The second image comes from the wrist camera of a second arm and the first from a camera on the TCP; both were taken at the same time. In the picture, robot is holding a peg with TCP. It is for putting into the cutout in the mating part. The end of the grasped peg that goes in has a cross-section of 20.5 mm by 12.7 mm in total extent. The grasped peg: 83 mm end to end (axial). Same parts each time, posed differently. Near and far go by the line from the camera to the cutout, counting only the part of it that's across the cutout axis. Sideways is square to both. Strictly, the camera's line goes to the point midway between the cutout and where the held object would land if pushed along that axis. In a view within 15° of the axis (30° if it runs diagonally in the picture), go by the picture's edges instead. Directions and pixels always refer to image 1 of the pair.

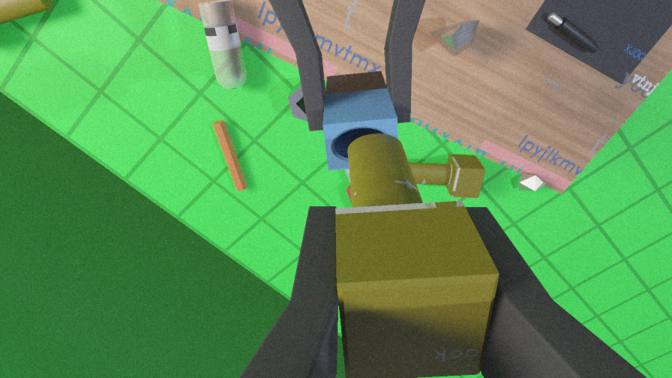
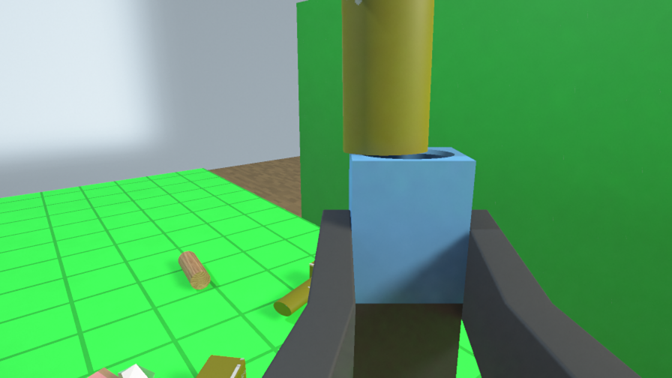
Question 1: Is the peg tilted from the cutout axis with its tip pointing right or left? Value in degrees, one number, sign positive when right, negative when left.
-0.9
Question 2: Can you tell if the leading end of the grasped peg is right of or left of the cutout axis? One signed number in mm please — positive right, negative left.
5
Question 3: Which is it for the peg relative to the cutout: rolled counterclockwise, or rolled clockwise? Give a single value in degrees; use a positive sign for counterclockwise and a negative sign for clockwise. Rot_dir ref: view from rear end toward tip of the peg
-1.7
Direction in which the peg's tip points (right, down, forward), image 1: [-0.01, -0.52, 0.85]
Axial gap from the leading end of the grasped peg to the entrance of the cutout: 0 mm

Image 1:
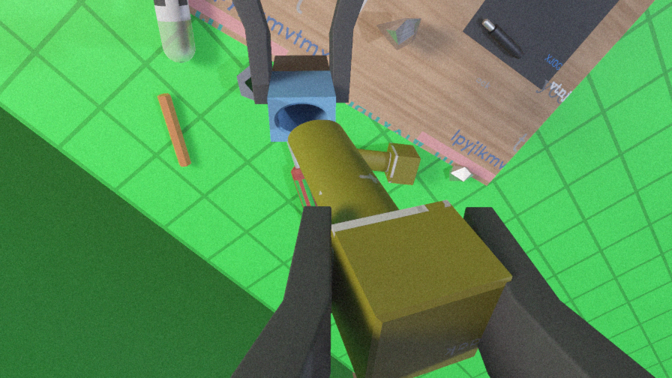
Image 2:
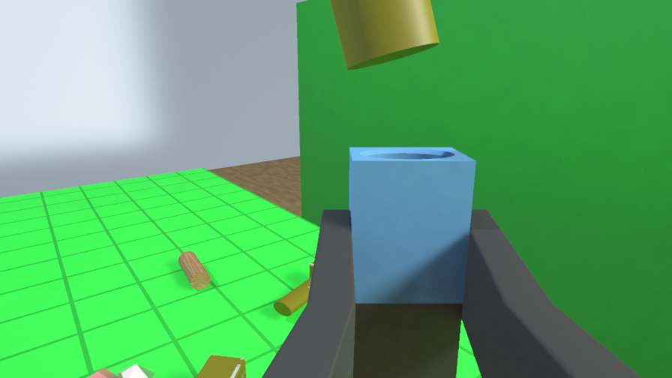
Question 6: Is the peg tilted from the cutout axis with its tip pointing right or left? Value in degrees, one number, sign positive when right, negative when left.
-14.5
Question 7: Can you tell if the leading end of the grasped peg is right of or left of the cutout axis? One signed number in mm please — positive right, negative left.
5
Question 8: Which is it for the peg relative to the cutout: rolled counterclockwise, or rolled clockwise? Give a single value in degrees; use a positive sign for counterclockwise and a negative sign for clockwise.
0.0
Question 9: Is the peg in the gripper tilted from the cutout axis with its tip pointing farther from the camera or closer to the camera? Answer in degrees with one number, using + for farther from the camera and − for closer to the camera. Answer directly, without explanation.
-6.5
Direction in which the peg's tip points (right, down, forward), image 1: [-0.33, -0.60, 0.73]
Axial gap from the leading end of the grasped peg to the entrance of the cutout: 22 mm

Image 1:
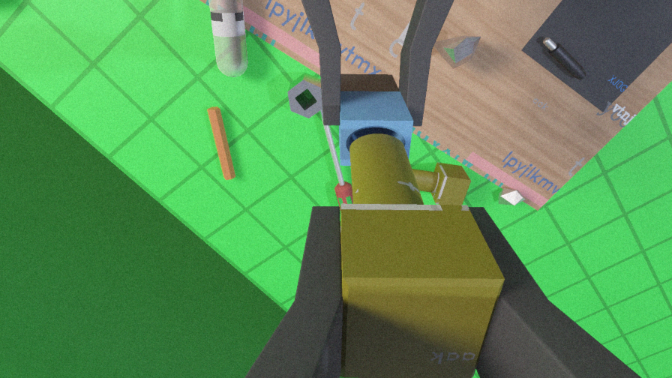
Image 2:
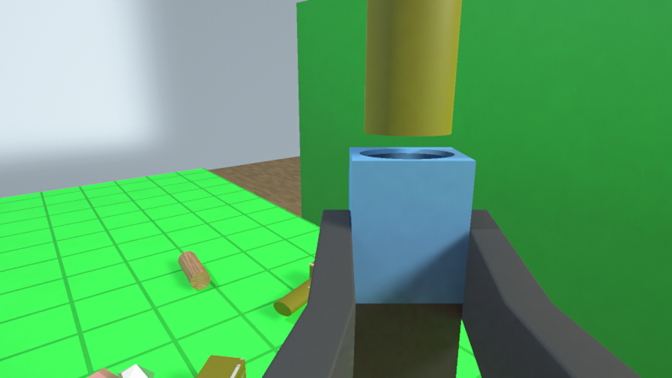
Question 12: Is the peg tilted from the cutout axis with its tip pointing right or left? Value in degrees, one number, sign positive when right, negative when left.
0.3
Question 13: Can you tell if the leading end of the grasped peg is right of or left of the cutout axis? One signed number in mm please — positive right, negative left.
0
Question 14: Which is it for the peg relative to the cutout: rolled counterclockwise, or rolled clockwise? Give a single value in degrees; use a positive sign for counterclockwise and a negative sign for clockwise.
0.0
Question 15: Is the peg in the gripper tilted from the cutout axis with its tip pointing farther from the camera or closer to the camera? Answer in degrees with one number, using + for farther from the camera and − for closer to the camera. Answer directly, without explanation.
0.1
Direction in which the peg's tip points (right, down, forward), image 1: [0.00, -0.52, 0.85]
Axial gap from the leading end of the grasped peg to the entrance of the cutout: 5 mm

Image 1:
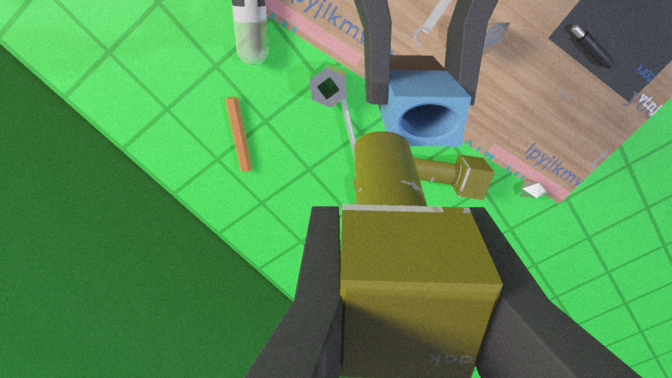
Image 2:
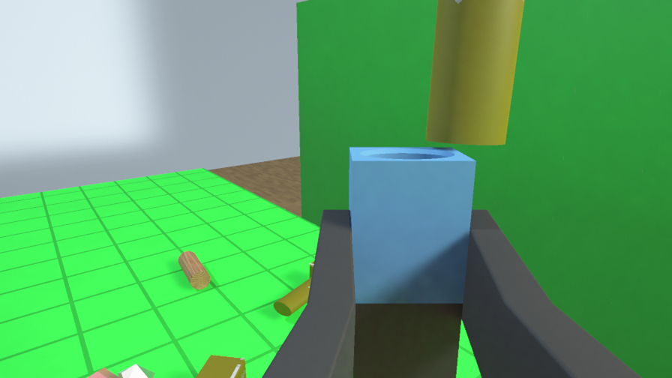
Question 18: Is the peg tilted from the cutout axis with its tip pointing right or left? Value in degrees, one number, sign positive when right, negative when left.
2.3
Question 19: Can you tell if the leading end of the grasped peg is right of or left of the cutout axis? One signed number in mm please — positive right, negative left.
-19
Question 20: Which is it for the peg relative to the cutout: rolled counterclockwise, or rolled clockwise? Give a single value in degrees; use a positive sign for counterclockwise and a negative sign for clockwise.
0.1
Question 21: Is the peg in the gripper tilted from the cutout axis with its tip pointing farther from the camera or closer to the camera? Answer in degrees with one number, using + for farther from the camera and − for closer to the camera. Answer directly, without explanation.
-0.3
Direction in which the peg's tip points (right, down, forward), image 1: [0.02, -0.54, 0.84]
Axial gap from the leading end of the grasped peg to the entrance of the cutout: 2 mm

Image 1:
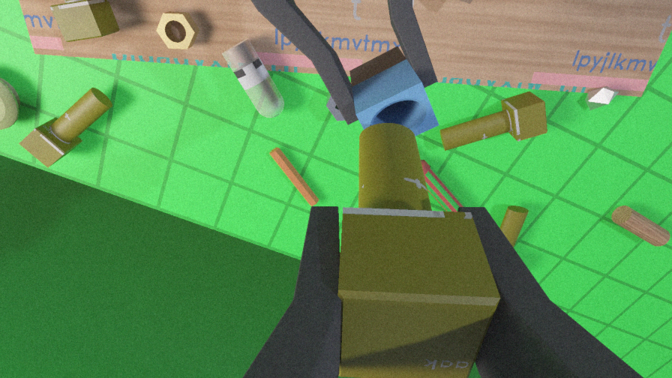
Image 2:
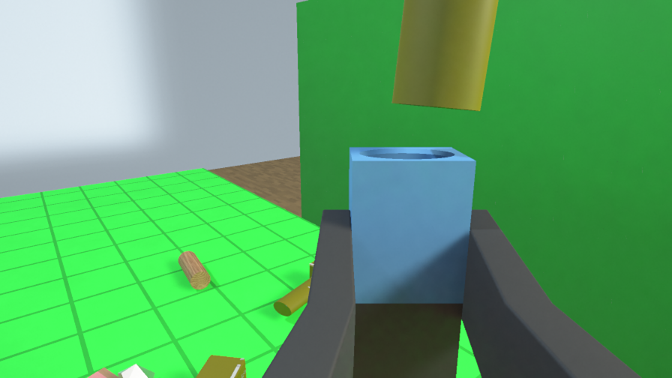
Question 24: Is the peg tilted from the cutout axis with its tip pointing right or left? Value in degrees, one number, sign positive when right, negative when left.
5.1
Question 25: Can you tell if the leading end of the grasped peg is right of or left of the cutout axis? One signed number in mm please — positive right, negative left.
-6
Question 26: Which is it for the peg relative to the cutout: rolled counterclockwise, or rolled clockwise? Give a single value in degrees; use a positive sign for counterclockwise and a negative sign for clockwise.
-28.1
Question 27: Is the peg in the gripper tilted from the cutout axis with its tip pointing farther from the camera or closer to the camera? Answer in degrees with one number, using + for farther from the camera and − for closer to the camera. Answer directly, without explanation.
-3.5
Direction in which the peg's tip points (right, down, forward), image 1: [0.05, -0.59, 0.80]
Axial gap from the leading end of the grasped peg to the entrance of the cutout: 11 mm

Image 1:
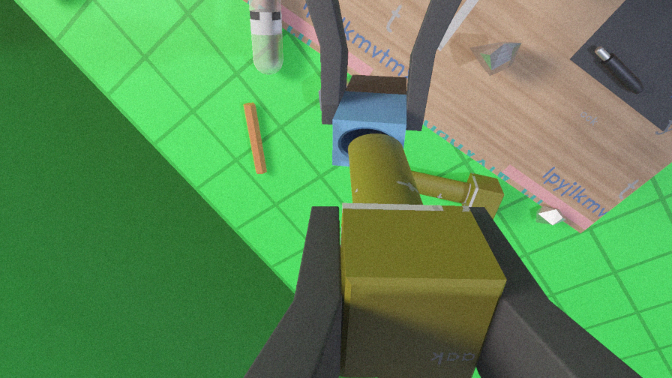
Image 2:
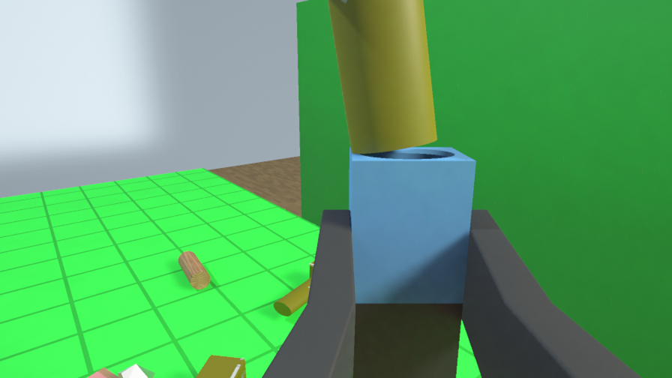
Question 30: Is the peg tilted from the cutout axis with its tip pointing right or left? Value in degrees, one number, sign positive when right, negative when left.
-9.3
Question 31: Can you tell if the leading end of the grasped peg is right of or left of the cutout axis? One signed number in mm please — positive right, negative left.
3
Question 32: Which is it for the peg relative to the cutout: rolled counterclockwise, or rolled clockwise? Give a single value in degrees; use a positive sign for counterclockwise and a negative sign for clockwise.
-1.3
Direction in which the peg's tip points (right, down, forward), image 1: [-0.01, -0.52, 0.85]
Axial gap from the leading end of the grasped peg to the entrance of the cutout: 2 mm
